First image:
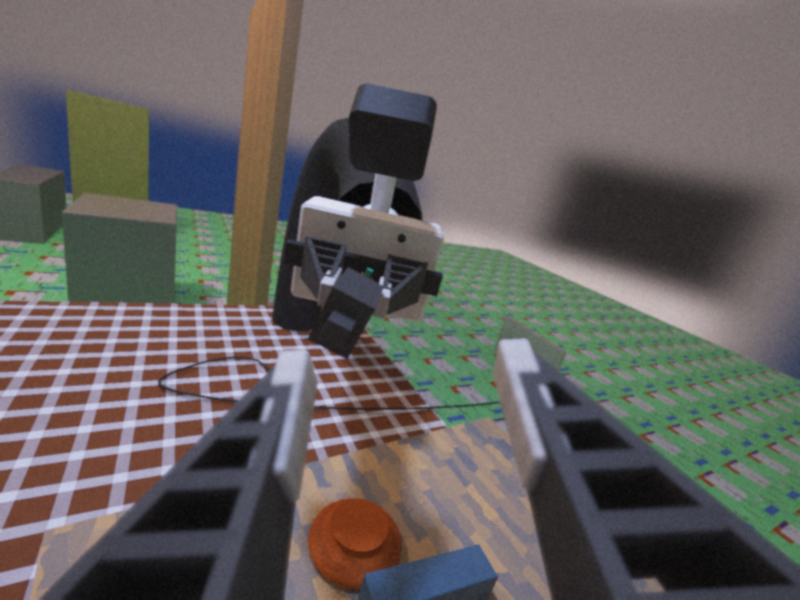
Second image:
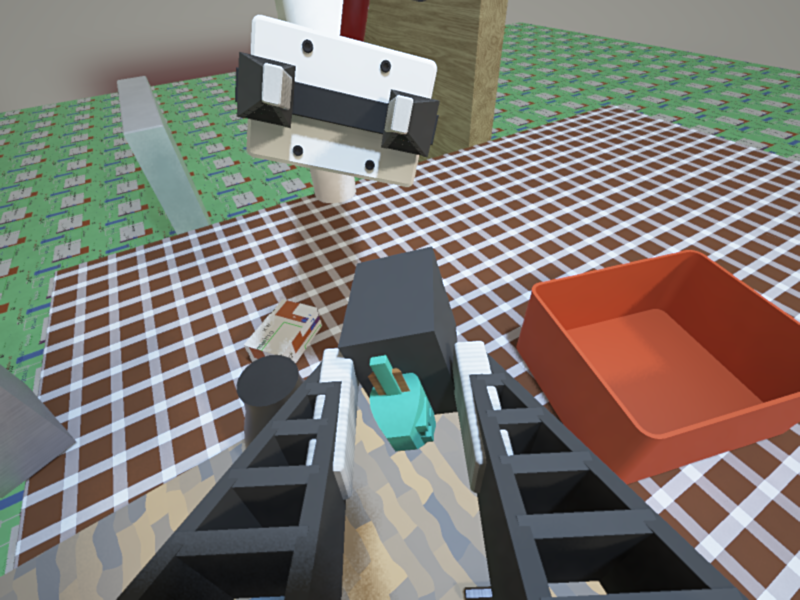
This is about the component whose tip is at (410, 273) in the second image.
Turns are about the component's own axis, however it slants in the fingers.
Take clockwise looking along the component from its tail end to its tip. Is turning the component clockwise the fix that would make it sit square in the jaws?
yes
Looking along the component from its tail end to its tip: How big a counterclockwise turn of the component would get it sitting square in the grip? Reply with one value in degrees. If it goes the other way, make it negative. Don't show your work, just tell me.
-15
